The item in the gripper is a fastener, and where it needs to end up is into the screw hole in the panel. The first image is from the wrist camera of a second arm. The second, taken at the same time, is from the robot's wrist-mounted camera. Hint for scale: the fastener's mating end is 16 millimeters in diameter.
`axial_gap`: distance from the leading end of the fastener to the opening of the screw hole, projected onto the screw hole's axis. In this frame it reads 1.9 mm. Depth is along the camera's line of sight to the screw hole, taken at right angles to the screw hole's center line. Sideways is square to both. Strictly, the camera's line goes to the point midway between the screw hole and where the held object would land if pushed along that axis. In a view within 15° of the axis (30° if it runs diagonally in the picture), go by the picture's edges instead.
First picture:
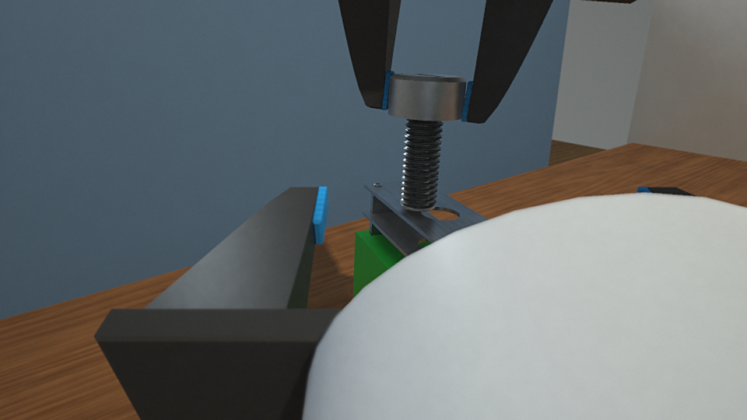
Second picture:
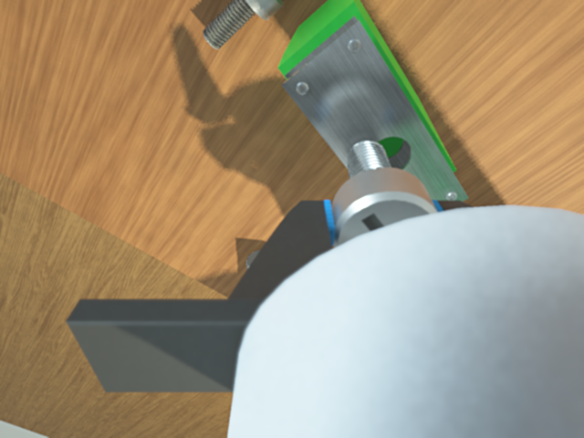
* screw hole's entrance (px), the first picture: [440, 213]
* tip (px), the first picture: [417, 206]
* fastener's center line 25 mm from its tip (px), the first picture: [422, 149]
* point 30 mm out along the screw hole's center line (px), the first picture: [447, 145]
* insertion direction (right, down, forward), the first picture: [-0.05, 0.94, 0.34]
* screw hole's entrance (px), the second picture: [390, 156]
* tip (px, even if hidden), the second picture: [366, 158]
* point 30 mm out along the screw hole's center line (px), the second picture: [405, 193]
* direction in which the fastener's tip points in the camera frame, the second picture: [0.06, -0.57, 0.82]
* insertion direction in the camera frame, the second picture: [0.05, -0.57, 0.82]
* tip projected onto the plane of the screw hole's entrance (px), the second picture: [365, 156]
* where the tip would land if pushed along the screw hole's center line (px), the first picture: [417, 210]
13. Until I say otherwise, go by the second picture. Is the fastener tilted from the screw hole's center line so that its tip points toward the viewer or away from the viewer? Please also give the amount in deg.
0 degrees
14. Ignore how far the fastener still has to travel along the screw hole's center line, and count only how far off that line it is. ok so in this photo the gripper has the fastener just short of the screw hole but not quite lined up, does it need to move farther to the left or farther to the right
farther to the right
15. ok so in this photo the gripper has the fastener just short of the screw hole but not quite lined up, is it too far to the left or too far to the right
too far to the left
